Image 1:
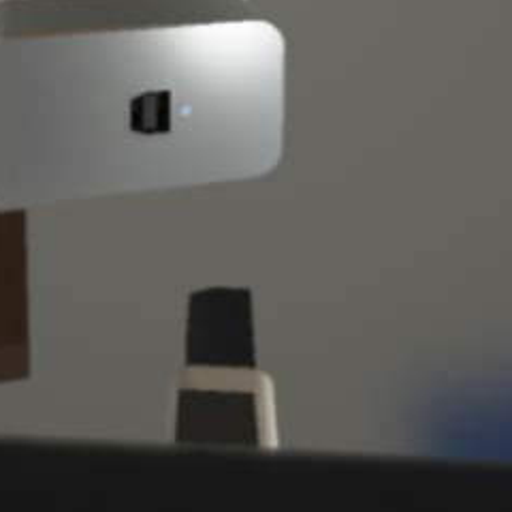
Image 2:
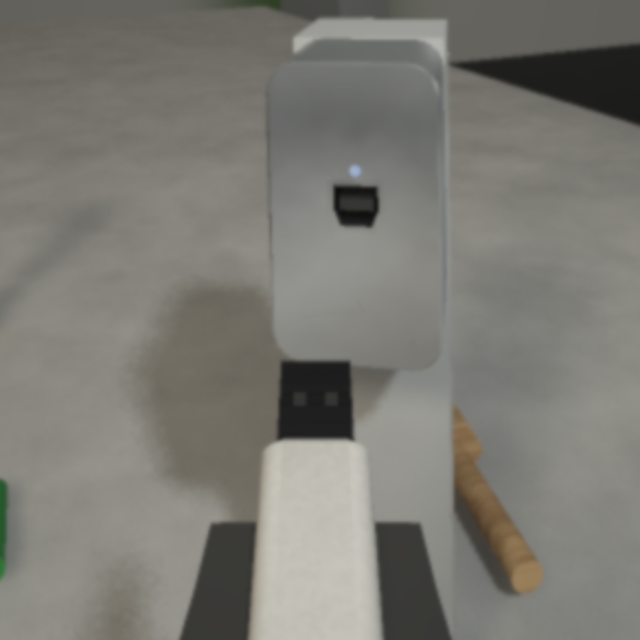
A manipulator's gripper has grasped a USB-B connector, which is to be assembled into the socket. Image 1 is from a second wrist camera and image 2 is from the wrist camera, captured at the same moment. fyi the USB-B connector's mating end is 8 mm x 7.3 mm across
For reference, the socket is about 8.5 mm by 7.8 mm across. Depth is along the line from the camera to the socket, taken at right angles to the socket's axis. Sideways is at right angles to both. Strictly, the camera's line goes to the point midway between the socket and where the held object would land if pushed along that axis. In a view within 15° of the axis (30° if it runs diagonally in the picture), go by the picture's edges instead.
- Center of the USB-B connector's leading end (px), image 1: (217, 312)
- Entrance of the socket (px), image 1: (150, 112)
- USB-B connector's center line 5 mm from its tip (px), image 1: (218, 347)
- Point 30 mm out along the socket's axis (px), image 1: (183, 191)
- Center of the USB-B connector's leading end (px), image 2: (315, 384)
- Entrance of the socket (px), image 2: (355, 206)
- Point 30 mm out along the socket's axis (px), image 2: (329, 279)
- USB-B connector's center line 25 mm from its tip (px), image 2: (315, 613)
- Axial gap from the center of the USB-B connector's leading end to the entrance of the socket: 54.6 mm
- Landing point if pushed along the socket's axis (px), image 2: (369, 211)
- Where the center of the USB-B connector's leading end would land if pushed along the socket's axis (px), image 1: (145, 126)
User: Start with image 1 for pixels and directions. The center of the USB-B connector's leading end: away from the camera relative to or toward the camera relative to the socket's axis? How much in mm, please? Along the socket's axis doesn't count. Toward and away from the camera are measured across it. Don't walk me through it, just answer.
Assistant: Away, 2.0 mm
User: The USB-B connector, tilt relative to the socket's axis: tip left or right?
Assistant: Right
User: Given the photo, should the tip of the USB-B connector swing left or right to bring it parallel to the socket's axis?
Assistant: Left
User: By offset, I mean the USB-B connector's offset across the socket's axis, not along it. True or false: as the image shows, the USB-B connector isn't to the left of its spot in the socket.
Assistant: False
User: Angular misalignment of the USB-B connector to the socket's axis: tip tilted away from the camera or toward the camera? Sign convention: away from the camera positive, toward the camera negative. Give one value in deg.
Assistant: -5
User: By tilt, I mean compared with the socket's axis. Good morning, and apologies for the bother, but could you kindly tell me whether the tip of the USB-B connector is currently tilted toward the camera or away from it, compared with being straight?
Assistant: Toward
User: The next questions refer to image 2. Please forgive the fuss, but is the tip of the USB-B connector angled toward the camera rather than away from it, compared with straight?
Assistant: Yes
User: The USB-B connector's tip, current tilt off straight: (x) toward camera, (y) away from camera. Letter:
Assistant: x
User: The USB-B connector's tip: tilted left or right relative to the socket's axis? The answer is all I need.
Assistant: Left
